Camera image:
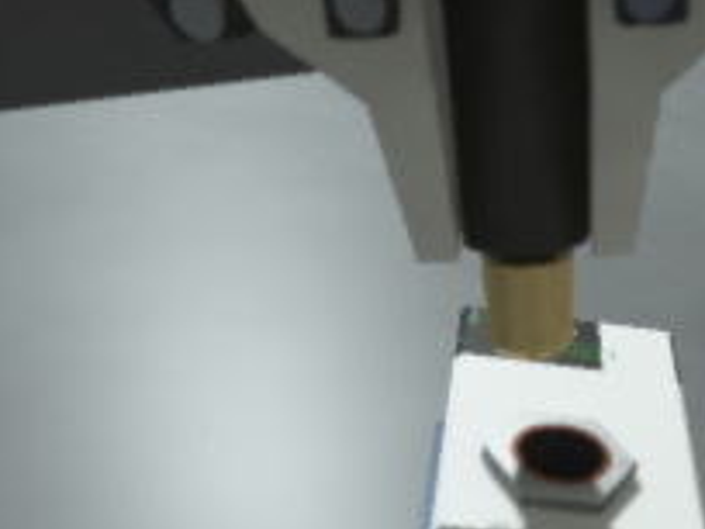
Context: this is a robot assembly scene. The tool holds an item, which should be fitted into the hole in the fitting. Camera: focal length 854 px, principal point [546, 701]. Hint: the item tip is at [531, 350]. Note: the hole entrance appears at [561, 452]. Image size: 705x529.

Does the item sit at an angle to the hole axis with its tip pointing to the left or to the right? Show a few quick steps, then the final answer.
Tip at [531, 350]
30 mm back along its center line: [519, 86]
If it were straight, that would be at [563, 99]
The difference has a component of 47.2 px to the left
At about 8.78 px/mm, that's 47.2 / 8.78 = 5.4 mm
Its top leans asin(5.4 / 30) = 10° that way, so its tip points to the right
So: Right
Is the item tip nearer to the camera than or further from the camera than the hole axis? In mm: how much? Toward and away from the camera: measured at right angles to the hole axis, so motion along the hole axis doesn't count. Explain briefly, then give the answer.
Tip at [531, 350], hole at [561, 452]
Gap along the axis ≈ 11.1 mm
Pushed straight in, it lands at [522, 420]
Its miss has a component of 25.6 px further from the camera
Scale that way ≈ 3.92 px/mm
Offset = 25.6 / 3.92 = 6.5 mm
So: 6.5 mm further
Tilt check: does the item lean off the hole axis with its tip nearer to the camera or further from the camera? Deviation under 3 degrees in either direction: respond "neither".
Nearer
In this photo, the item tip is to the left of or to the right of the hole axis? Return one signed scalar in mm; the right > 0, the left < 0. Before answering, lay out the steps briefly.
Tip at [531, 350], hole at [561, 452]
Gap along the axis ≈ 11.1 mm
Pushed straight in, it lands at [522, 420]
Its miss has a component of 43.0 px to the left
Scale that way ≈ 6.8 px/mm
Offset = 43.0 / 6.8 = 6.3 mm
So: -6.3
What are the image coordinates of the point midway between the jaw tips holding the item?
[525, 199]
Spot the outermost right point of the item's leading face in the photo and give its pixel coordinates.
[561, 350]
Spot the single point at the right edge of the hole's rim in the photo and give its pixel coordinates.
[604, 459]
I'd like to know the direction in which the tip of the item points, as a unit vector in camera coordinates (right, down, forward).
[0.04, 0.76, 0.65]
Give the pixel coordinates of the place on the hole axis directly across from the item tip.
[573, 383]
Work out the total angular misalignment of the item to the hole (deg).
14
